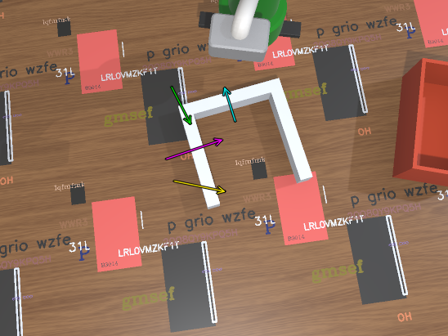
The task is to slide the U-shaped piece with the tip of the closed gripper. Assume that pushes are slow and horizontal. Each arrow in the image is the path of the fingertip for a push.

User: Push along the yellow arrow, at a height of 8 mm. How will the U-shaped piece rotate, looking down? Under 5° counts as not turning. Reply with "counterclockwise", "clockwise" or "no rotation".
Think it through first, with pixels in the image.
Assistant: The push goes from (174, 181) to (224, 191).
In the image, it goes mostly right.
The center of mass is at (239, 131).
The push's line passes below the center of mass.
Pushing right, below the center of mass, turns it counterclockwise.
Answer: counterclockwise
